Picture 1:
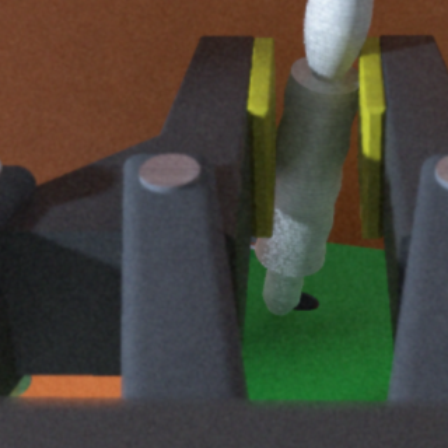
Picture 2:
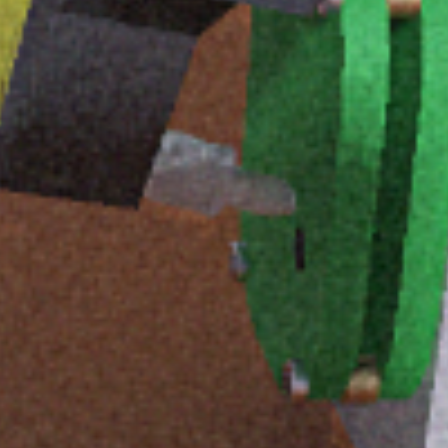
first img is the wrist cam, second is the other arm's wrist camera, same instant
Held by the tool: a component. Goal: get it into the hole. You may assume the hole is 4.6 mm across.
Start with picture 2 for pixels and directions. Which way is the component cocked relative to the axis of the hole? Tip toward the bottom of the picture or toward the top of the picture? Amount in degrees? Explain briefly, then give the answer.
Tip at (291, 203)
10 mm back along its center line: (199, 176)
If it were straight, that would be at (193, 203)
The difference has a component of 27.1 px toward the top of the picture
At about 9.99 px/mm, that's 27.1 / 9.99 = 2.7 mm
Its rear end leans asin(2.7 / 10) = 16° that way, so its tip points toward the bottom of the picture
So: Down, 16°

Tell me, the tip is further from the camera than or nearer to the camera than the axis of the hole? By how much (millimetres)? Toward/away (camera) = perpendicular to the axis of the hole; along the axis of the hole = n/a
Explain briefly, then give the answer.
Picture 2: tip at (291, 203), hole at (299, 249)
Picture 1: tip at (278, 307), hole at (297, 300)
Let g be the gap along the axis, d the offset away from picture 2's camera, and s the offset downward in picture 2
s ≈ -4.8 mm
In picture 2 it looks 0.7 mm out along the axis: 0.97 g + 0.23 d = 0.7
In picture 1 it looks -1.9 mm across the axis (right is positive): 0.88 d - 0.48 s = -1.9
Solving: g = 1.9 mm, d = -4.8 mm
So: Nearer, 4.8 mm

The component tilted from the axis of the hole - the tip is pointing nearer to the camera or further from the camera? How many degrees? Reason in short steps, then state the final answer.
If it were straight, the component would be seen about 77° from end-on
It's seen about 72° from end-on
Its rear end leans 77 - 72 = 5° nearer to the camera, so its tip points further from the camera
So: Further, 5°
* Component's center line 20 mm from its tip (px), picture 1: (308, 159)
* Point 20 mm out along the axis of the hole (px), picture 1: (324, 135)
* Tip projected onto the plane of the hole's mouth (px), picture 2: (310, 203)
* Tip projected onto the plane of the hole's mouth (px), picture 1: (276, 323)
